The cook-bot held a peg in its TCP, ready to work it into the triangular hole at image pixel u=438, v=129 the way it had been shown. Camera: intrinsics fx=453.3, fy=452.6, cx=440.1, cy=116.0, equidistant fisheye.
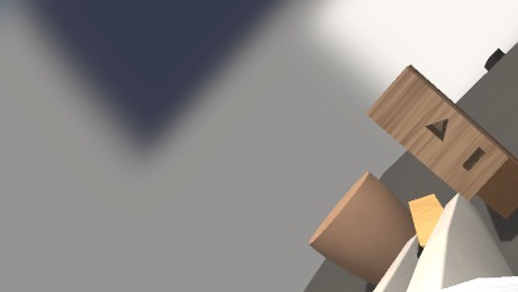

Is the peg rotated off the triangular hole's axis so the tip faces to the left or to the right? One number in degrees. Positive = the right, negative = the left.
-5
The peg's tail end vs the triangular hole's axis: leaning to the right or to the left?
right
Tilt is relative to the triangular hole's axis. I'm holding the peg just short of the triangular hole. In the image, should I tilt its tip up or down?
Up
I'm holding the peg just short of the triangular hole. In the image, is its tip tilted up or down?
Down
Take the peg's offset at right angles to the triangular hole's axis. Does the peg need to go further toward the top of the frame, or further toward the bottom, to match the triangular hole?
Further toward the top
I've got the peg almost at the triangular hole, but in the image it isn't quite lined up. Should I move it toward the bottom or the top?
top
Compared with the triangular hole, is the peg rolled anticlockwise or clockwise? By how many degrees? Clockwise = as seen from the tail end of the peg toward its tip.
1° clockwise
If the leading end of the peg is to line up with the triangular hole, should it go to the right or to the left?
right
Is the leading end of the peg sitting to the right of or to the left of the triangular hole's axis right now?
left
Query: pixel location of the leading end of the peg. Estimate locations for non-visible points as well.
[423, 204]
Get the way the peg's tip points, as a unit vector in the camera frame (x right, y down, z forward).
[-0.12, 0.01, 0.99]
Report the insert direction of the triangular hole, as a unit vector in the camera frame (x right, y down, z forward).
[-0.03, -0.13, 0.99]
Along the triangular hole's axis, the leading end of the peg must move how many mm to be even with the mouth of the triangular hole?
Hard to tell from nearly end-on: probably 31 to 55 mm. A side view would help.
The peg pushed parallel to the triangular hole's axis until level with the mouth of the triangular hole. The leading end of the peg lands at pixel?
[423, 179]
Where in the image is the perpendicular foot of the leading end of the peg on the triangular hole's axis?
[441, 144]
